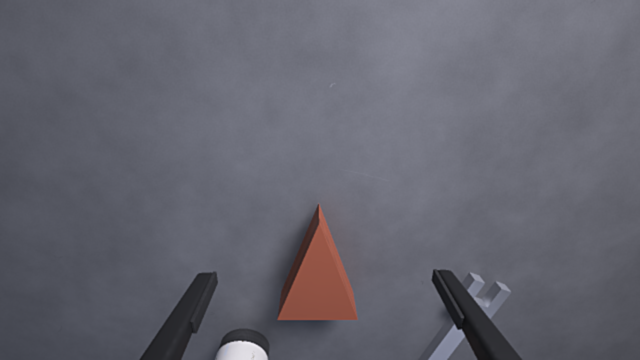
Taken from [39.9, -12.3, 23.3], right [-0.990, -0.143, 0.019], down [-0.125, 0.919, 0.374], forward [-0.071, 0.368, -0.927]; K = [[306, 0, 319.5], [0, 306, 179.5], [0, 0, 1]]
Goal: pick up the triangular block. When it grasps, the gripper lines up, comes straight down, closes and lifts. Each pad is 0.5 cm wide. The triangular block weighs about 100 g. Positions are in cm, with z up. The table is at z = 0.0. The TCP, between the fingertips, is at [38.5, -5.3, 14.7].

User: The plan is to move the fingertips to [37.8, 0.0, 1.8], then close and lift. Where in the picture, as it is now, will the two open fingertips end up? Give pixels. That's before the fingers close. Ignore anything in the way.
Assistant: [272, 224] and [365, 223]

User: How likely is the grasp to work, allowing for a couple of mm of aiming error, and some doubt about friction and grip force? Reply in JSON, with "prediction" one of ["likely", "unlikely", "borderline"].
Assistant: {"prediction": "likely"}

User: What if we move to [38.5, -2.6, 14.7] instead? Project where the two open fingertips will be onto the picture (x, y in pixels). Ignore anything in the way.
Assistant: [216, 334] and [412, 332]

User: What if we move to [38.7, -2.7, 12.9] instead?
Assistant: [224, 296] and [397, 294]

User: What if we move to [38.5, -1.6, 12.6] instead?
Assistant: [229, 312] and [393, 309]

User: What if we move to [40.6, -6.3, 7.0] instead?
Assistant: [220, 167] and [352, 167]
